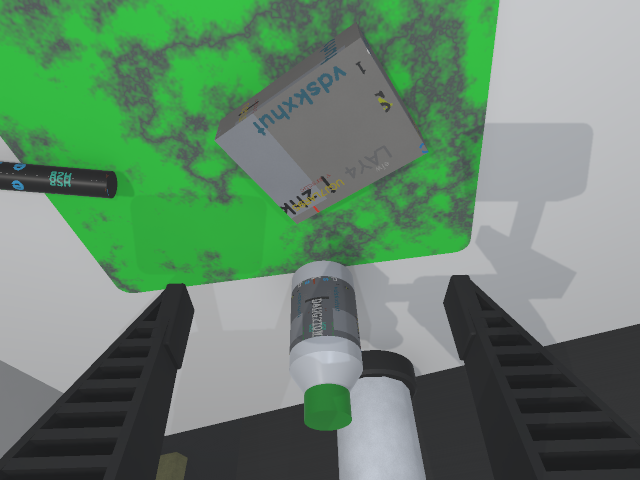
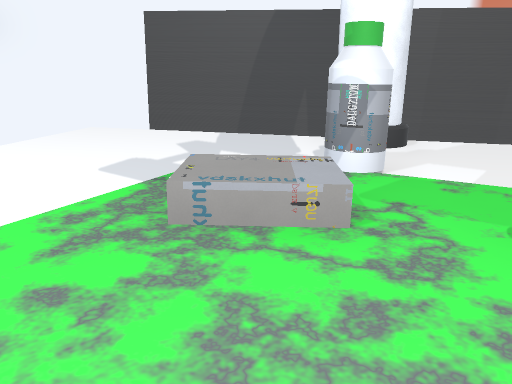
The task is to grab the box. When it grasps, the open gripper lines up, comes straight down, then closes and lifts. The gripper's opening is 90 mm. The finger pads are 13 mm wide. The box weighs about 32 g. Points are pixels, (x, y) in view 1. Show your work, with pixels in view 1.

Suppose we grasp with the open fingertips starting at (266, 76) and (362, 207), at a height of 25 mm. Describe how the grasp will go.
Way in: clear.
Between the pads: nothing. They close 4 mm short of it.
Answer: The fingers miss it, and close on air.
